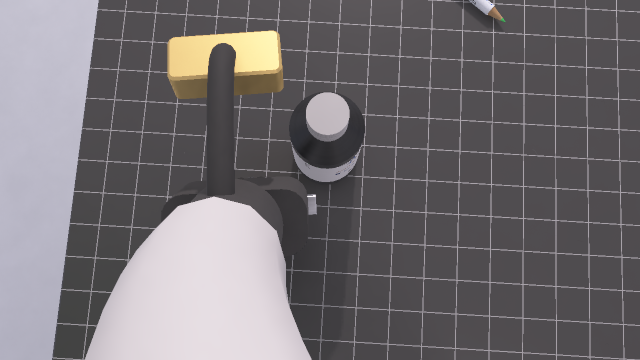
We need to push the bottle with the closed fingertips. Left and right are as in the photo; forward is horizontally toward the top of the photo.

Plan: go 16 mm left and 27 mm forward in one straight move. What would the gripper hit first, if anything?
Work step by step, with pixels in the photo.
Path of the gripper's tip: (251, 191) to (231, 155)
Height above the table: 54 mm to 54 mm
Nothing is in the way.
Answer: Nothing
